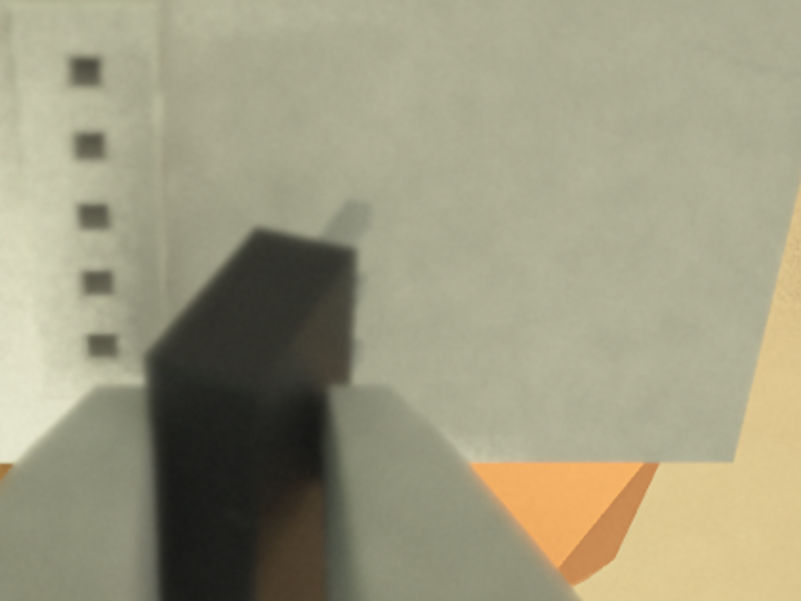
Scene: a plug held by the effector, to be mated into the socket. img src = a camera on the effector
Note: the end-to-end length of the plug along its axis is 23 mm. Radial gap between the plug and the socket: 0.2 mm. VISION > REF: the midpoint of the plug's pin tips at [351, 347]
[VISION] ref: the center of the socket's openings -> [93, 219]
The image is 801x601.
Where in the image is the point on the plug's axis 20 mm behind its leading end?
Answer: [225, 542]
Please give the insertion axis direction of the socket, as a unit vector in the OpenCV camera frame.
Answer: [0.00, -0.52, 0.85]
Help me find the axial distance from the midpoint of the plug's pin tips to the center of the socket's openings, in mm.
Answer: 3.6 mm
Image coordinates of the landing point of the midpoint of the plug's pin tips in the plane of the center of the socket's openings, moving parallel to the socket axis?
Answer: [348, 317]
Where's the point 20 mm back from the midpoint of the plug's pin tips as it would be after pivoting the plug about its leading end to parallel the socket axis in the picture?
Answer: [377, 563]
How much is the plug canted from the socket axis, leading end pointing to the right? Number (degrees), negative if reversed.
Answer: 24
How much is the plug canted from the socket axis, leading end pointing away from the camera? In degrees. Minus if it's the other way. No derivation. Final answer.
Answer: -1
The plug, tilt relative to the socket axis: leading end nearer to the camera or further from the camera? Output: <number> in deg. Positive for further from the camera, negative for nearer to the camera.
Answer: -1
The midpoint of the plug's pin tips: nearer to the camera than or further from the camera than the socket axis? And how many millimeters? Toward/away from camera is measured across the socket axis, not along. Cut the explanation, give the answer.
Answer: further, 7.1 mm
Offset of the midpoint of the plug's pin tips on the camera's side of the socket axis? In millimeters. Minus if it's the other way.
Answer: -7.1
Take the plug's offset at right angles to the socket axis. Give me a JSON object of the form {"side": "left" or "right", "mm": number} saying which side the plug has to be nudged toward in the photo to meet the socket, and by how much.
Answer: {"side": "left", "mm": 17.0}
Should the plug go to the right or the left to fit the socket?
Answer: It should go to the left.
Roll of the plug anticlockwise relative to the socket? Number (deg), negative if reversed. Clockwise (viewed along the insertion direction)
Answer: 0
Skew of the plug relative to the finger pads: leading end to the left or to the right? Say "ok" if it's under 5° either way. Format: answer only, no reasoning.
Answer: right
